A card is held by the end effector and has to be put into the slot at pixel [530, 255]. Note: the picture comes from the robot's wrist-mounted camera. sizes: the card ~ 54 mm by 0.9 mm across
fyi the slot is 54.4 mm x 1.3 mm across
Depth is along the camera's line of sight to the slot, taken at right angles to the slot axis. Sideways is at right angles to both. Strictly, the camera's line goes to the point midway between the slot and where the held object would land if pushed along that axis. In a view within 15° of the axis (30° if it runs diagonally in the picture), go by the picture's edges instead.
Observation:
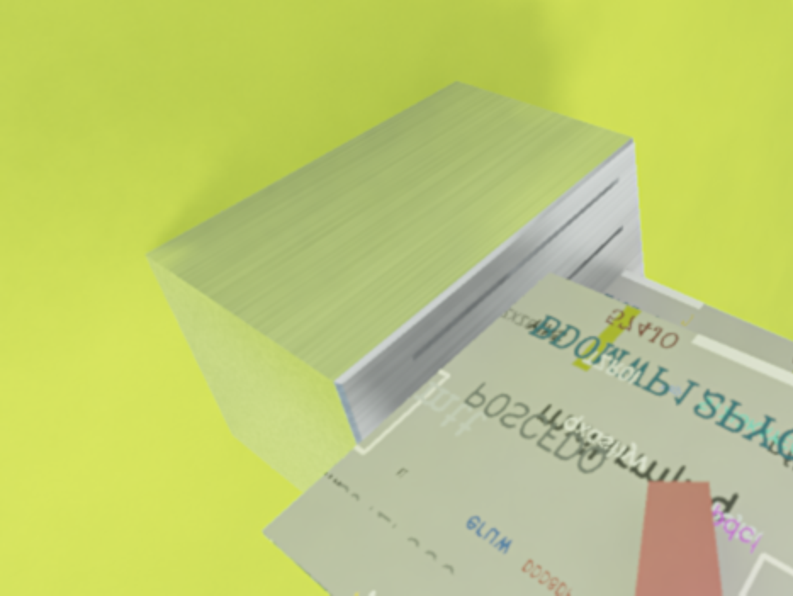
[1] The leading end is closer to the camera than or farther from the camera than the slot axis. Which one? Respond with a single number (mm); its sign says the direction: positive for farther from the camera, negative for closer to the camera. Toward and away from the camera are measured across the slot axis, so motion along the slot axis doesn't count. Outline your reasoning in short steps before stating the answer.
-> Leading end at (430, 380), slot at (530, 255)
Gap along the axis ≈ 5.1 mm
Pushed straight in, it lands at (407, 366)
Its miss has a component of 52.1 px closer to the camera
Scale that way ≈ 3.56 px/mm
Offset = 52.1 / 3.56 = 14.6 mm
Answer: -14.6

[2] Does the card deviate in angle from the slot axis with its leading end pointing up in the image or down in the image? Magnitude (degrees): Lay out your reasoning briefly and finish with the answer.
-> Leading end at (430, 380)
50 mm back along its center line: (711, 545)
If it were straight, that would be at (715, 555)
The difference has a component of 9.8 px up in the image
At about 9.55 px/mm, that's 9.8 / 9.55 = 1.0 mm
Its rear end leans asin(1.0 / 50) = 1° that way, so its leading end points down in the image
Answer: 1° down

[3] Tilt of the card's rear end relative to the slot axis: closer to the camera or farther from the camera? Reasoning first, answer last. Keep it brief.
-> If it were straight, the card would be seen about 53° from end-on
It's seen about 50° from end-on
Its rear end leans 53 - 50 = 3° closer to the camera, so its leading end points farther from the camera
Answer: Closer
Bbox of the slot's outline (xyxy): [416, 179, 616, 357]
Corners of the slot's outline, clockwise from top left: (416, 351), (615, 179), (616, 184), (418, 357)
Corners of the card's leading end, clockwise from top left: (271, 520), (543, 276), (544, 280), (273, 525)
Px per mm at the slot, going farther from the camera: 3.2
